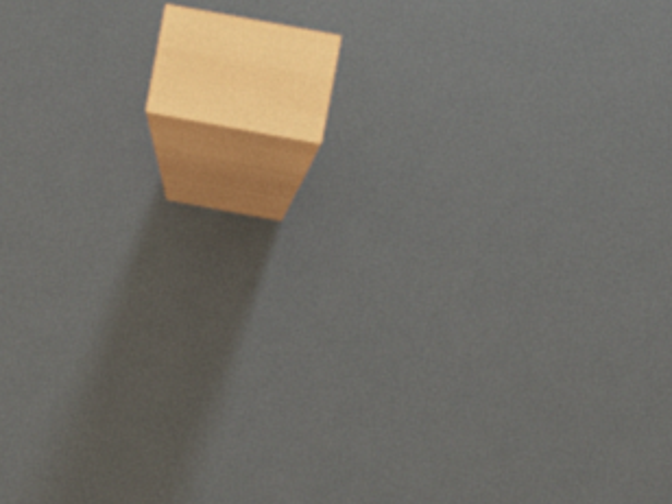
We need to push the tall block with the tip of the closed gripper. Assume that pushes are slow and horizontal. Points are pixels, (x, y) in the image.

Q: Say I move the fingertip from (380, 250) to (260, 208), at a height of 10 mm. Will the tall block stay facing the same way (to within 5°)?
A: No.
